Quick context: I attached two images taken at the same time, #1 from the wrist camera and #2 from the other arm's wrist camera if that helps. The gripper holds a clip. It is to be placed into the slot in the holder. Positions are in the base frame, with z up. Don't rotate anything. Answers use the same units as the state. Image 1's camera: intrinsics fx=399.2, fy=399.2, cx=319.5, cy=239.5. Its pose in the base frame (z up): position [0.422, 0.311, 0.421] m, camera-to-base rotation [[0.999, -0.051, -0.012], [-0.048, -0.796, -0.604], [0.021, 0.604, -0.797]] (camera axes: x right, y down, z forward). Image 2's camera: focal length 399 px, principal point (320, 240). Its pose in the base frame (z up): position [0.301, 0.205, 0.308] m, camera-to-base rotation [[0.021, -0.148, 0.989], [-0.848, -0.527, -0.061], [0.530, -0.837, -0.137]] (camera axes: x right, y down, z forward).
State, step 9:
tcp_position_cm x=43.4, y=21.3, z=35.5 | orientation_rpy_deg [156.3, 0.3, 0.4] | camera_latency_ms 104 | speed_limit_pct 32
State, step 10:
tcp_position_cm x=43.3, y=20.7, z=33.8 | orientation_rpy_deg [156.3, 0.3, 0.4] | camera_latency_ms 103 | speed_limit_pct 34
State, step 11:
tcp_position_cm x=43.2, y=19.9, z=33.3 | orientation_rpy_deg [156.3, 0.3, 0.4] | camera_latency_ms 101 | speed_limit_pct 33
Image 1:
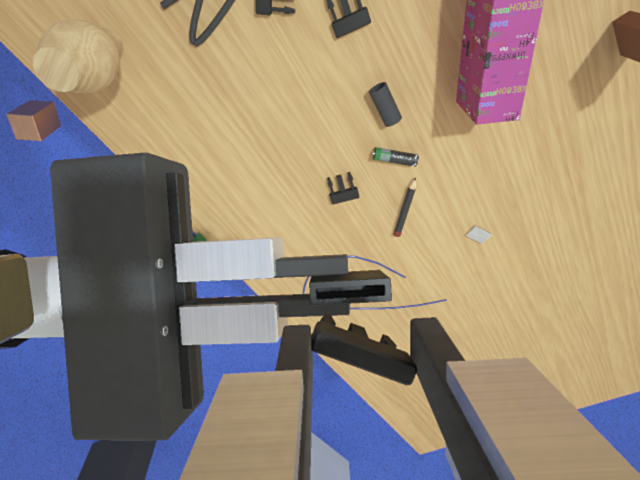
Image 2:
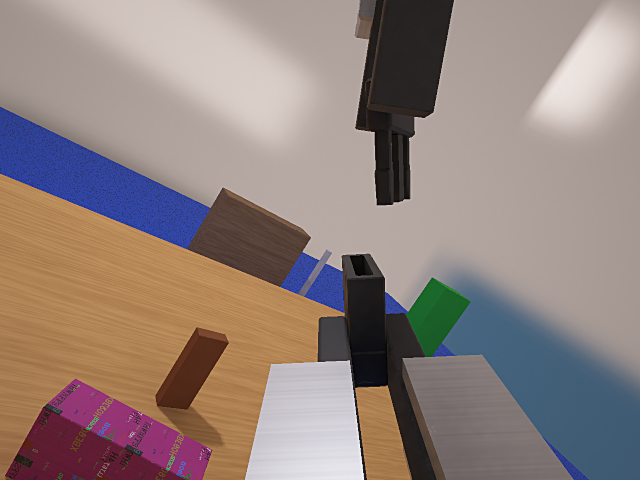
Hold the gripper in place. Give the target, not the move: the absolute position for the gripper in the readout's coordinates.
x=43.2, y=19.9, z=33.3
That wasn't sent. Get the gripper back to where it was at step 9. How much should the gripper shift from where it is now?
x=0.2, y=1.4, z=2.2
